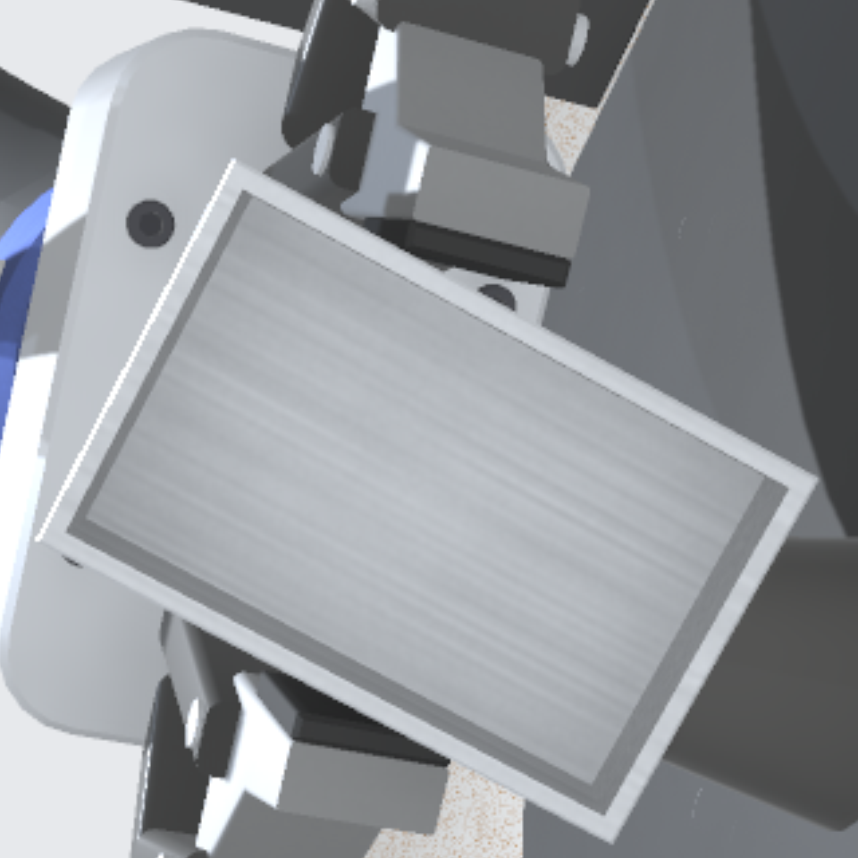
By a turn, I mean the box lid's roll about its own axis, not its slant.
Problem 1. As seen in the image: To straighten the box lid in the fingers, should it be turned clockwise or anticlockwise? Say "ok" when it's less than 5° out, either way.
Anticlockwise
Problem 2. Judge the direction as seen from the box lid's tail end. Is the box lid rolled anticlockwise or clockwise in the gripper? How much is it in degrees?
Anticlockwise, 15°
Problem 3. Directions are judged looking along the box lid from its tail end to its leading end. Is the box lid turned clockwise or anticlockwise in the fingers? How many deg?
Anticlockwise, 15°
